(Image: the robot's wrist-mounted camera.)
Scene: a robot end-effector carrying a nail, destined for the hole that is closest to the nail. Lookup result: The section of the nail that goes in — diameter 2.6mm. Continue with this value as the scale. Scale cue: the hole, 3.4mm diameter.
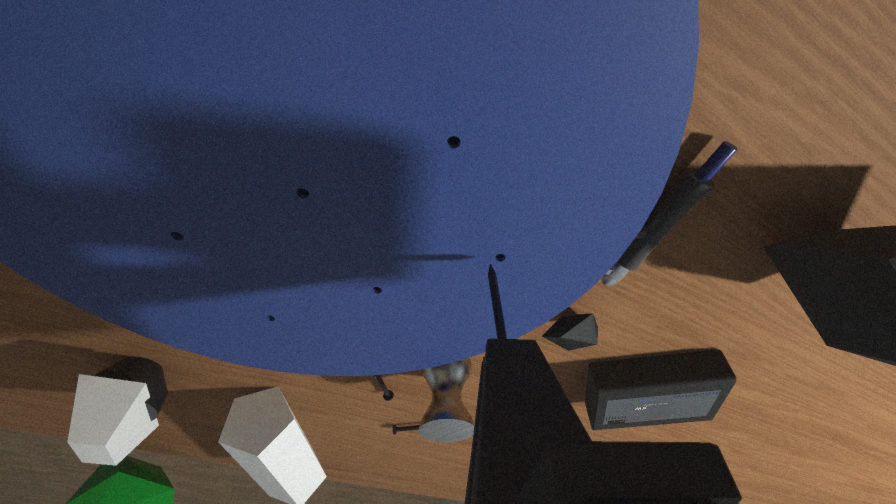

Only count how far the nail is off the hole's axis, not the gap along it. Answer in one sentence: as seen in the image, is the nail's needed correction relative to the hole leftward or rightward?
Its needed correction is rightward.

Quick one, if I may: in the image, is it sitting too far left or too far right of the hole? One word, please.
left

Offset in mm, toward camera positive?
0.8 mm

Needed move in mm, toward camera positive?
-0.8 mm

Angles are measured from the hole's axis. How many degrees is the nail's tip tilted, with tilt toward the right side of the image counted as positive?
-2°

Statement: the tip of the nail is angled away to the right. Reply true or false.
false

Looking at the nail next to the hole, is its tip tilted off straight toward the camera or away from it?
Its tip is tilted off toward the camera.
